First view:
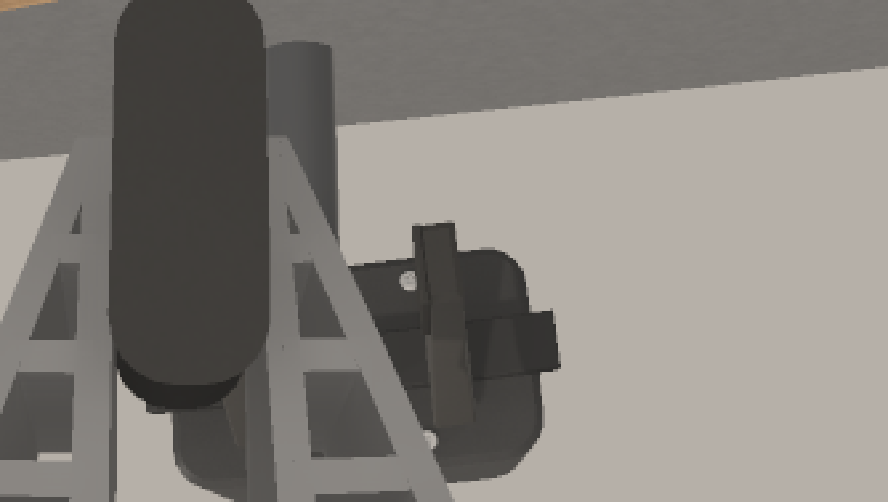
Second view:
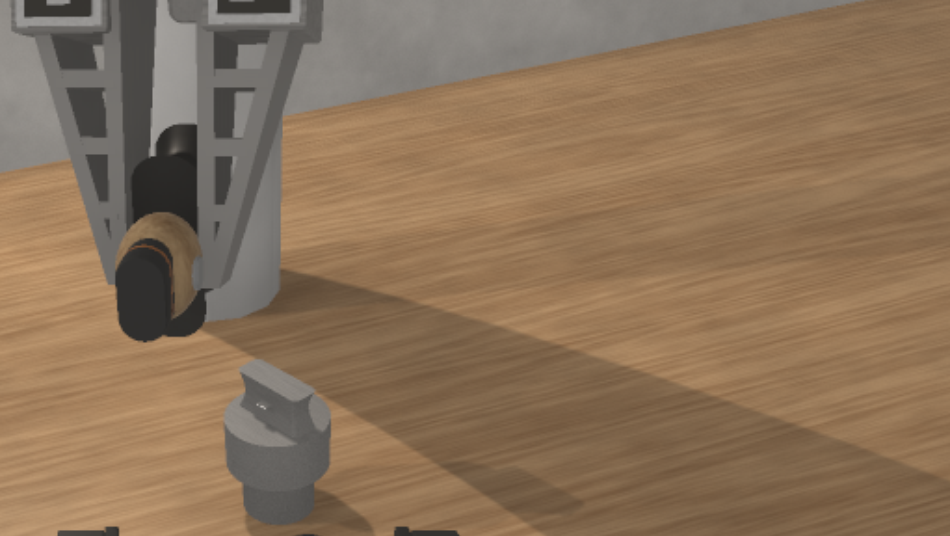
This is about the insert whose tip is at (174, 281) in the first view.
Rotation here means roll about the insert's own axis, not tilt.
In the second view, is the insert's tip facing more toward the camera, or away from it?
toward
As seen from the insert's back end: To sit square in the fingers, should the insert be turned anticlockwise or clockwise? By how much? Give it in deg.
1° anticlockwise
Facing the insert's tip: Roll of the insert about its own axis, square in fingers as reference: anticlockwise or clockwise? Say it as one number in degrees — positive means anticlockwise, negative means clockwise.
1
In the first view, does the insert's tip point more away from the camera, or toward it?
away
